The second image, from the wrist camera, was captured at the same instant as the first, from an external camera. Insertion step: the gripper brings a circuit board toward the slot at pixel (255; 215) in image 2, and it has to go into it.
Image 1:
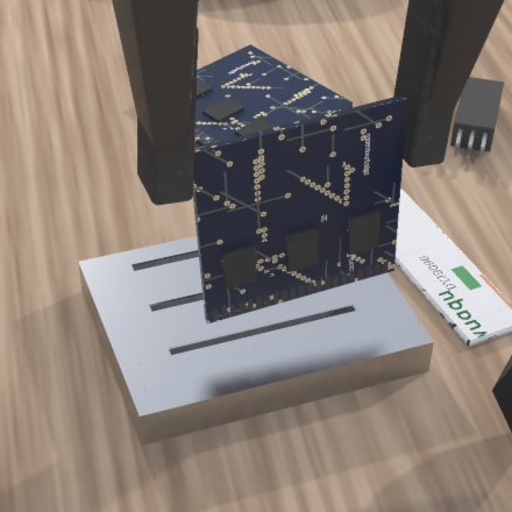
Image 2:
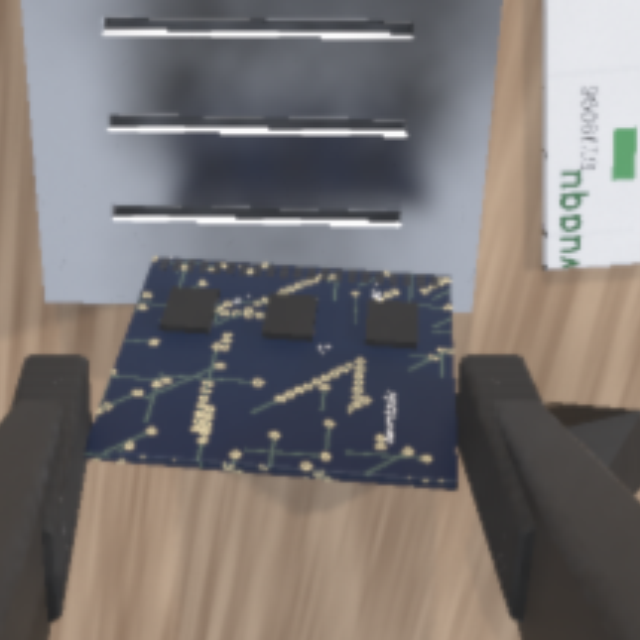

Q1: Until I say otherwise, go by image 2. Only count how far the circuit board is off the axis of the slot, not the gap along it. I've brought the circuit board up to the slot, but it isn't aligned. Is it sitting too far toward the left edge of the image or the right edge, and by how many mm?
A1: The right edge, 7.3 mm
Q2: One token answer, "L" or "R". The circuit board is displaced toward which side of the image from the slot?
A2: R
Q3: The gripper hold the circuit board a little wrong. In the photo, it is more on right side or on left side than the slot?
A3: Right side
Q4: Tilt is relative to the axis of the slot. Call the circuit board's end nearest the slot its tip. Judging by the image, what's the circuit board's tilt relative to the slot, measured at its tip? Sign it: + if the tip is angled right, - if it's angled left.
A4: 4.0°
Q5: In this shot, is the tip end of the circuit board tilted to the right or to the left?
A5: It's tilted to the right.
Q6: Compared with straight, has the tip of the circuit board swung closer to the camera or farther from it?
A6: closer
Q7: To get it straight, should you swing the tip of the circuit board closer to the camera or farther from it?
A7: farther
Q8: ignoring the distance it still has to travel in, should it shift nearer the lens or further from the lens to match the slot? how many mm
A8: nearer the lens, 3.3 mm
